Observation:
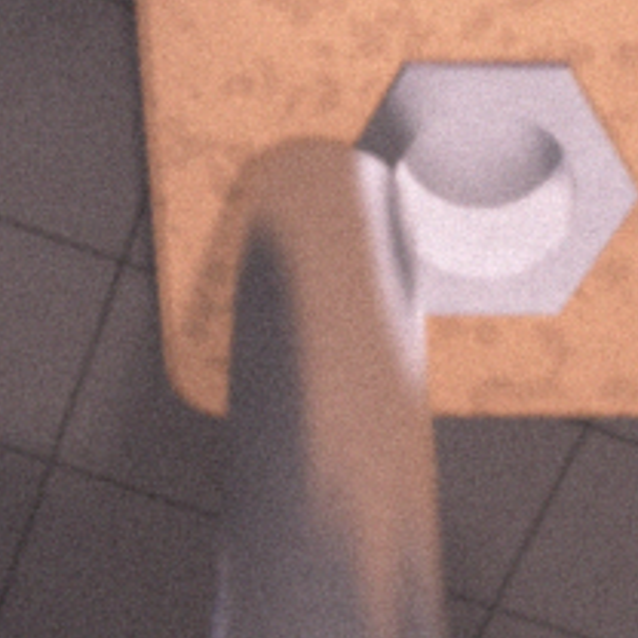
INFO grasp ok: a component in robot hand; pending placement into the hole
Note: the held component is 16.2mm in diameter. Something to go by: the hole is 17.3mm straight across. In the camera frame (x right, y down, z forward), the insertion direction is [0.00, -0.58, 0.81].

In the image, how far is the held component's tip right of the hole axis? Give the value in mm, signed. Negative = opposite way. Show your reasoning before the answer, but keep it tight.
Tip at (325, 227), hole at (484, 195)
Gap along the axis ≈ 8.5 mm
Pushed straight in, it lands at (329, 187)
Its miss has a component of 155.5 px left
Scale that way ≈ 10.66 px/mm
Offset = 155.5 / 10.66 = 14.6 mm
Final answer: -14.6

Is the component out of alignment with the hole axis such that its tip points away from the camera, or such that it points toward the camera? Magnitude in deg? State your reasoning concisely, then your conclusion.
If it were straight, the component would be seen about 26° from end-on
It's seen about 26° from end-on
Its rear end leans 26 - 26 = 0°
Final answer: 0 deg

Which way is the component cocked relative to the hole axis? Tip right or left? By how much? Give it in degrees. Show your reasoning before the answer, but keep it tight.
Tip at (325, 227)
50 mm back along its center line: (330, 540)
If it were straight, that would be at (298, 538)
The difference has a component of 32.3 px right
At about 13.92 px/mm, that's 32.3 / 13.92 = 2.3 mm
Its rear end leans asin(2.3 / 50) = 3° that way, so its tip points left
Final answer: 3 deg left

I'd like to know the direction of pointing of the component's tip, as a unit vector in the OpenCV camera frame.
[-0.05, -0.58, 0.81]

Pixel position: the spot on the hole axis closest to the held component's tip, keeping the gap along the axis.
(486, 236)
